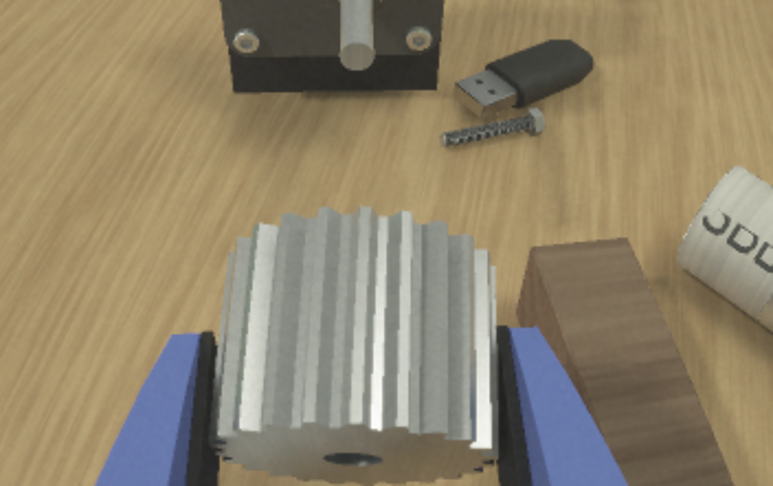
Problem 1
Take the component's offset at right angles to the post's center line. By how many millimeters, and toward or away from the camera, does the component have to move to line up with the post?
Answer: 0.8 mm away from the camera.
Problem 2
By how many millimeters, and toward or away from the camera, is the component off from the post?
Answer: 0.8 mm toward the camera.
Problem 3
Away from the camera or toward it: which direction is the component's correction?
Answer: Away from the camera.
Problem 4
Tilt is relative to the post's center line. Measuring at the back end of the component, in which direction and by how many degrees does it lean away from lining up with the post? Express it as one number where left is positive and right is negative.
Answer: +4°
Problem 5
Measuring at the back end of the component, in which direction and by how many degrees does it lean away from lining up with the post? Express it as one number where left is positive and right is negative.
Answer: +4°
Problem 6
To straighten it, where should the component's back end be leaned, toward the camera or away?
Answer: It should be leaned toward the camera.
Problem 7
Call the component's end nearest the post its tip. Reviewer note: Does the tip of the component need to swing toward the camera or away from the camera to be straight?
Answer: The tip needs to swing 15° away from the camera.
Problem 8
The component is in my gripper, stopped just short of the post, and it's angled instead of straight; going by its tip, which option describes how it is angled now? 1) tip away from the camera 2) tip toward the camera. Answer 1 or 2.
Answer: 2
